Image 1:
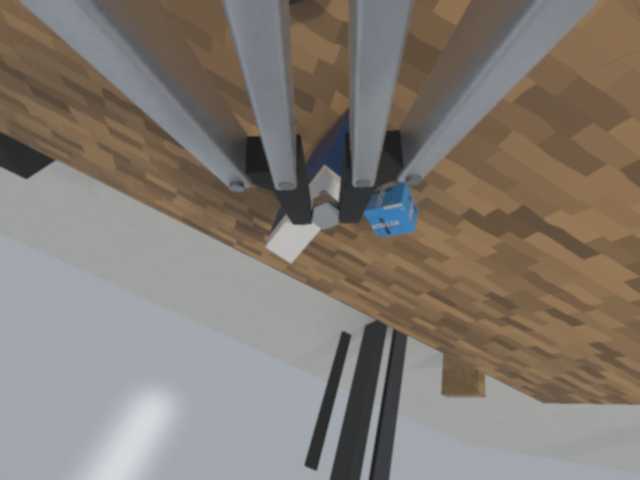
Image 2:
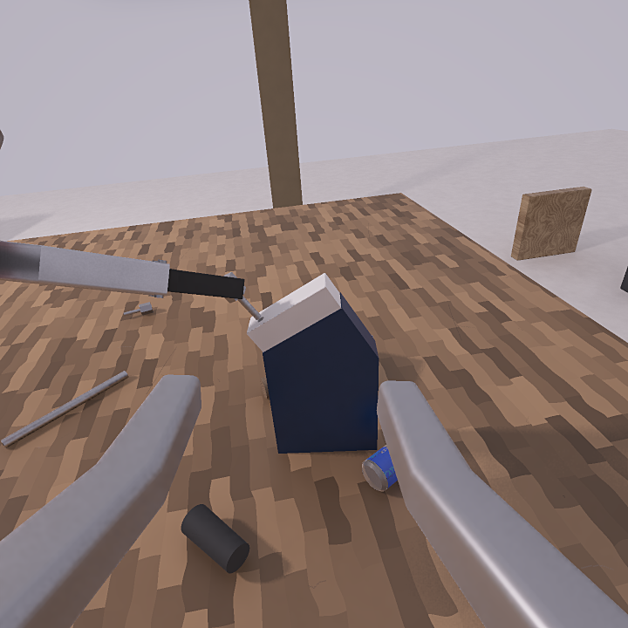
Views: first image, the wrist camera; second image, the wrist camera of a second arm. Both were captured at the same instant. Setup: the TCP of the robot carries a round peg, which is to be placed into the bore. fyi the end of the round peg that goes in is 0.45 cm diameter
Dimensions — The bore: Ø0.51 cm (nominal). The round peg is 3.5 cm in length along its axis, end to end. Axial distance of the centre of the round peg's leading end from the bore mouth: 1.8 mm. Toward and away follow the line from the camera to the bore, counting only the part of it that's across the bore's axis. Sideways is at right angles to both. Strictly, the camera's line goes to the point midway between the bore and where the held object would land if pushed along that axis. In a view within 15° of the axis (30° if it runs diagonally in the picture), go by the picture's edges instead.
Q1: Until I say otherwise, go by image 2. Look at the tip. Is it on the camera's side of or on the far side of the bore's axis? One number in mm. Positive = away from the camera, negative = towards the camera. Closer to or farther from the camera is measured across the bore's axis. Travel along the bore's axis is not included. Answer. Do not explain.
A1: -0.1
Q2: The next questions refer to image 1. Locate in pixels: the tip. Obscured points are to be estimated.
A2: (323, 195)
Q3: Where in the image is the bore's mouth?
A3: (323, 194)
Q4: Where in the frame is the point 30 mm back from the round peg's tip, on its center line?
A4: (325, 212)
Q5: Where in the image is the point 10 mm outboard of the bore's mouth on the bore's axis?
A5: (323, 200)
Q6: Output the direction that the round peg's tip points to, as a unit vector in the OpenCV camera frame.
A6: [-0.02, -0.43, 0.90]
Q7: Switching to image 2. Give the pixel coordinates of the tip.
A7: (258, 317)
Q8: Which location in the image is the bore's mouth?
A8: (260, 319)
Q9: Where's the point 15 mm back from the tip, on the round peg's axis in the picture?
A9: (243, 301)
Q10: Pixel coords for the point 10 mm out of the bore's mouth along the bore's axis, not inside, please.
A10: (251, 308)
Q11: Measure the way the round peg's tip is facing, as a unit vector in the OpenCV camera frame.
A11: [0.60, 0.69, 0.41]
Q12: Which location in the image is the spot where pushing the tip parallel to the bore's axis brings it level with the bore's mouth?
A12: (260, 319)
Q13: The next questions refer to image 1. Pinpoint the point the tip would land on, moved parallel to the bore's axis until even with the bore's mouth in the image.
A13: (323, 194)
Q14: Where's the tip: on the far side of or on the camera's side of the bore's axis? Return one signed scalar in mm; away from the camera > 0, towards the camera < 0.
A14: -0.2
